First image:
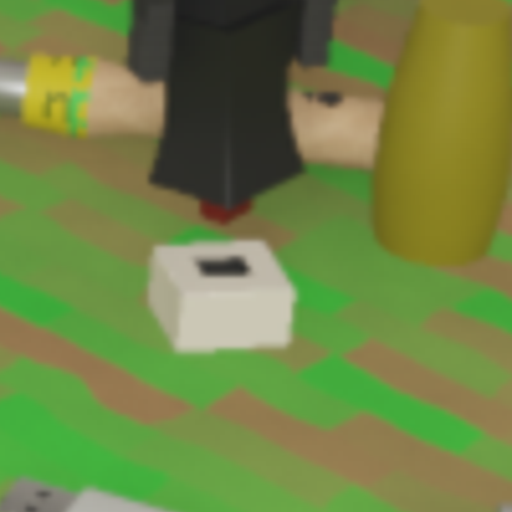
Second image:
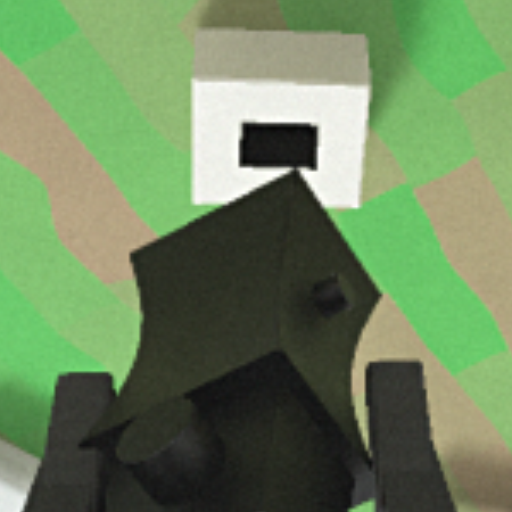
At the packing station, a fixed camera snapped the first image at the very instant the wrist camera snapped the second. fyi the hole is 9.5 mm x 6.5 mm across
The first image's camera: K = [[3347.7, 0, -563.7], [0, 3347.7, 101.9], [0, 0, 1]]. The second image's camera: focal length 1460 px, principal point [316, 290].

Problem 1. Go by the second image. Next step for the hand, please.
Swing the held part's tail end 3.4 degrees to the right and 6.3 degrees away from the viewer, pivoting on its tip. Roll it 33.8 degrees clockwise, as seen from its tail end. Shift the held part 2.3 mm to the right and 4.3 mm toward the viewer. Then push it straight in.
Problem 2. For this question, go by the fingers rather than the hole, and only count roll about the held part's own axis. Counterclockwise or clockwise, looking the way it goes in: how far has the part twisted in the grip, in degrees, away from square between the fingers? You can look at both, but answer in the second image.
counterclockwise, 28.9 degrees
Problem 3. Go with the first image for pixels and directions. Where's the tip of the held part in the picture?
[226, 214]
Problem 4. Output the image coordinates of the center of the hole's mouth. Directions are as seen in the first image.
[223, 267]
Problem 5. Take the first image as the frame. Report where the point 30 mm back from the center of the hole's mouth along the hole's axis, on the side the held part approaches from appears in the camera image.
[239, 127]
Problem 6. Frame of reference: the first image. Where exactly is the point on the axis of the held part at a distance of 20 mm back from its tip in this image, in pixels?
[227, 115]
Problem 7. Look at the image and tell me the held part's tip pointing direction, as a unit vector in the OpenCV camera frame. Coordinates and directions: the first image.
[0.09, 0.92, 0.38]
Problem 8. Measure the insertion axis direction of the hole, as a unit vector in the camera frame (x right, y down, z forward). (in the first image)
[0.01, 0.88, 0.47]
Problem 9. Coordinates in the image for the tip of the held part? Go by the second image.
[260, 241]
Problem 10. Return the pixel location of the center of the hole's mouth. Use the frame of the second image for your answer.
[279, 146]
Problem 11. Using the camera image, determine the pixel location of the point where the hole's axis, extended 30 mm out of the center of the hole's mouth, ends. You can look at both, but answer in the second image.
[281, 298]
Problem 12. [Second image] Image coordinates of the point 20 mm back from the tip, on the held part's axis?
[248, 336]
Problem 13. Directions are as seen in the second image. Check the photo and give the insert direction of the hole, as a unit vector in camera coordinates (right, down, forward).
[-0.03, -0.63, 0.78]
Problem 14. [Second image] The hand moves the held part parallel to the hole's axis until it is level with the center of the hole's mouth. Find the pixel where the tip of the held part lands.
[260, 174]
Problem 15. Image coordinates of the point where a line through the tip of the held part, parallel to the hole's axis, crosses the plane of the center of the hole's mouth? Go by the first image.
[219, 279]
